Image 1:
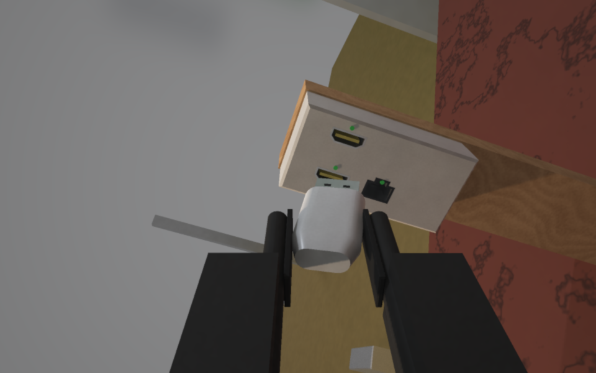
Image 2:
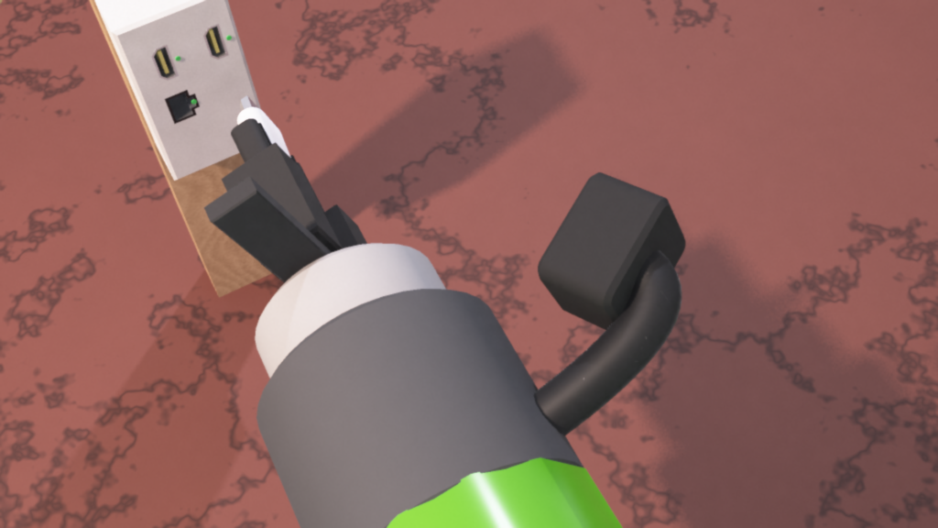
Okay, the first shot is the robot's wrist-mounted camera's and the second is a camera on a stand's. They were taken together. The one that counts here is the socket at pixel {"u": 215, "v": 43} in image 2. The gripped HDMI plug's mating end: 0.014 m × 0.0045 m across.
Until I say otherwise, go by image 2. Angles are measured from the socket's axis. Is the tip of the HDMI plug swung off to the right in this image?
Yes.
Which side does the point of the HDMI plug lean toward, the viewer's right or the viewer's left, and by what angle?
The viewer's right, 5.5°
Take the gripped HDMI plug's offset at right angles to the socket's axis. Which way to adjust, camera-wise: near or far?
Far.
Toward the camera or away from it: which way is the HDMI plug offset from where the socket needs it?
Toward
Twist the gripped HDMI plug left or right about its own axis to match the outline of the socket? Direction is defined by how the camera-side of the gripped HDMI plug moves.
Right
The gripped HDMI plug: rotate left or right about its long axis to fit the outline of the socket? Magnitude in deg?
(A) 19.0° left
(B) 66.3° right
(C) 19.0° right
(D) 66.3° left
C
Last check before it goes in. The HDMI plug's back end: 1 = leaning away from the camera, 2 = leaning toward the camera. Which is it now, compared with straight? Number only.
2
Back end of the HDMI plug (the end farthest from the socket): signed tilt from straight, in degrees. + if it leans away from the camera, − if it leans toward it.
-10.4°
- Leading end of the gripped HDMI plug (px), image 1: (338, 185)
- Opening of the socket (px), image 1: (347, 138)
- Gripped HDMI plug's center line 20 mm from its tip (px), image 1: (330, 219)
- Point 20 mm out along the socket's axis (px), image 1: (353, 156)
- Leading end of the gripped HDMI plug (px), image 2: (253, 111)
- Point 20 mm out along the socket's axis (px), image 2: (235, 77)
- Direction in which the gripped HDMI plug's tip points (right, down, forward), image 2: [-0.34, -0.66, 0.67]
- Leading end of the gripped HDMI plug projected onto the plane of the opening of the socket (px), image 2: (204, 28)
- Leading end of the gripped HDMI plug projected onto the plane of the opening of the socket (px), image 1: (328, 137)
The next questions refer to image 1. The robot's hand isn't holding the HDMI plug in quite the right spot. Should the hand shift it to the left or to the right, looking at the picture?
It should shift it to the right.
